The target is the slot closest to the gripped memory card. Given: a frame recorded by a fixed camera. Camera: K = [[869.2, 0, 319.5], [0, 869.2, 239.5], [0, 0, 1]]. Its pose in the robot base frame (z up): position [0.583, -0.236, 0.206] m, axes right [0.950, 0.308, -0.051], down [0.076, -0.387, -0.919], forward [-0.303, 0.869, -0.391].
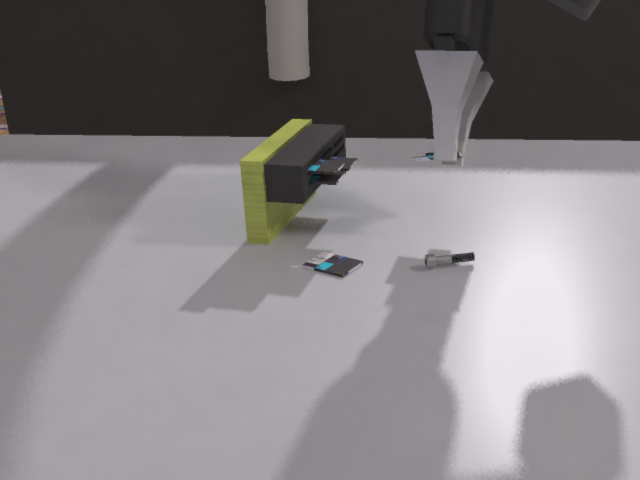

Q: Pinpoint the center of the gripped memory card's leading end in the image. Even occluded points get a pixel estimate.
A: (414, 157)

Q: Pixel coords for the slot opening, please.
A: (326, 153)

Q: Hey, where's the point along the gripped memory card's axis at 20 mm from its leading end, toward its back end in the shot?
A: (443, 155)

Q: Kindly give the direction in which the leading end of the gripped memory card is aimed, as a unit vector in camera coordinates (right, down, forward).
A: [-0.96, 0.04, 0.28]

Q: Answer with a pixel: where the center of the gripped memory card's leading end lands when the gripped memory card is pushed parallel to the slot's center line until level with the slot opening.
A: (328, 153)

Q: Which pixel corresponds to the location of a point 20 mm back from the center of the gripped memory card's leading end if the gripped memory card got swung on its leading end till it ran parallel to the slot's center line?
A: (442, 158)

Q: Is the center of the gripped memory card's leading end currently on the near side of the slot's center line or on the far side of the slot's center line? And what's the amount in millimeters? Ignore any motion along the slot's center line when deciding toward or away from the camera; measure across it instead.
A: Unclear from this view: somewhere between 2.0 mm to the near side and 8.0 mm to the far side. A closer look or another angle would help.

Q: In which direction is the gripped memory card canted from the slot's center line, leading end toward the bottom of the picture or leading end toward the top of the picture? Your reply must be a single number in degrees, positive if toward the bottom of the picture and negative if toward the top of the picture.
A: +7

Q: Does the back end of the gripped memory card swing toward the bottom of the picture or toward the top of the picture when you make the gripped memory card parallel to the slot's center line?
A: down

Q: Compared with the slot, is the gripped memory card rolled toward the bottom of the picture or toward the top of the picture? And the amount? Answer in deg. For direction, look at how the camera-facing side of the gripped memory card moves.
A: 25° up

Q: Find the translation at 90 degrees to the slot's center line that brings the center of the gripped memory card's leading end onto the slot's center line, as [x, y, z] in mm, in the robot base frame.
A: [0.0, -4.2, 1.2]

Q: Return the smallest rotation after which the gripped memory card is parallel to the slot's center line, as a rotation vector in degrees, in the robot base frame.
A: [0, 6, -4]
